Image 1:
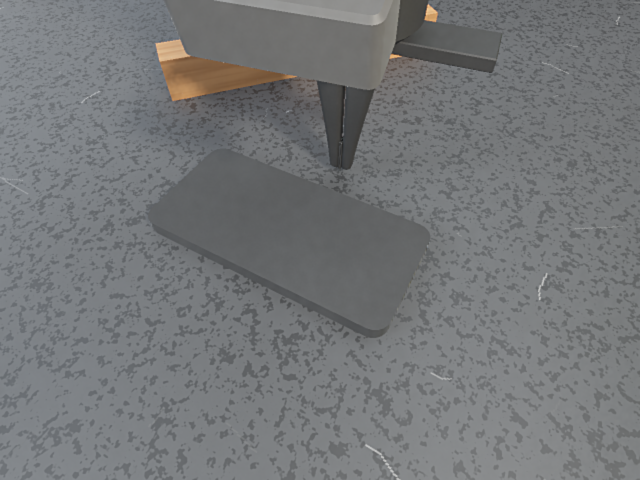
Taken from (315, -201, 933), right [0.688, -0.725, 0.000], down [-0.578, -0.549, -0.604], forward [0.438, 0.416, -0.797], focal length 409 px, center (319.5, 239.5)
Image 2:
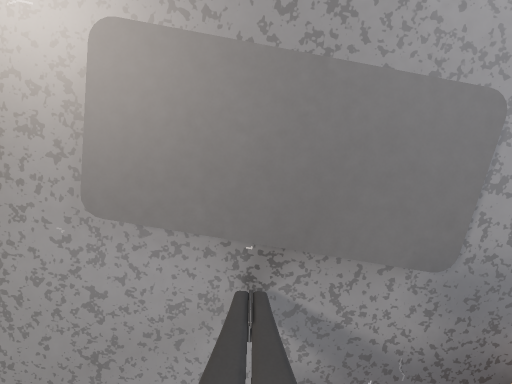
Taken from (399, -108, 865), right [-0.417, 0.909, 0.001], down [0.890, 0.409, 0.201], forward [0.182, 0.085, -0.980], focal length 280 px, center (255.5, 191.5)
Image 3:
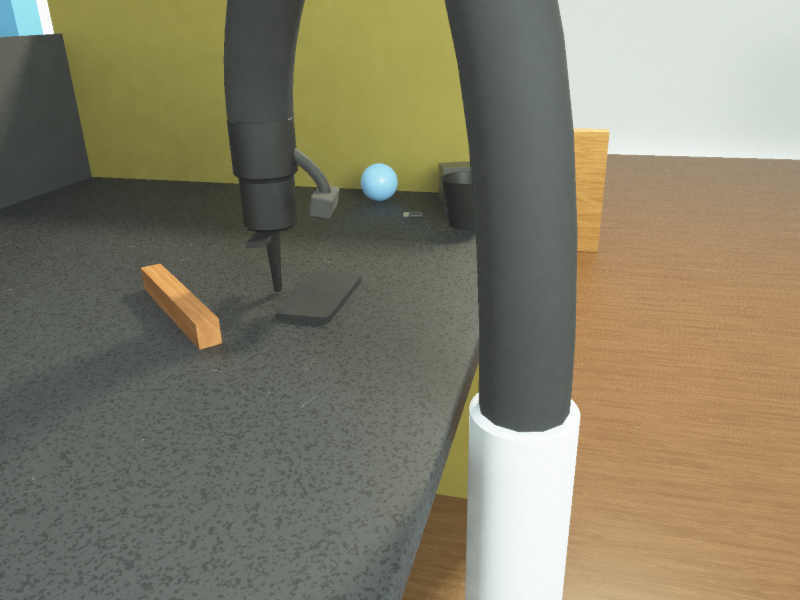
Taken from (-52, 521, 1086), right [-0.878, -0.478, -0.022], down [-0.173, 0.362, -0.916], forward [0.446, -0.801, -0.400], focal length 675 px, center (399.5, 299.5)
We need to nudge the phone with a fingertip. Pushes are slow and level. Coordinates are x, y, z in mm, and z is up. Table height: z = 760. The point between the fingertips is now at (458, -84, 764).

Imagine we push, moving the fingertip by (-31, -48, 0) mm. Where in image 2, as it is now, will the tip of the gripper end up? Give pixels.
(163, 176)

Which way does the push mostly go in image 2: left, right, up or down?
up

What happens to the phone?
It slides, and turns clockwise by about 15° (seen from above).

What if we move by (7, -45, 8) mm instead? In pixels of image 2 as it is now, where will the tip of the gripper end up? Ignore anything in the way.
(126, 279)

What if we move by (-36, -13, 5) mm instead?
(260, 207)
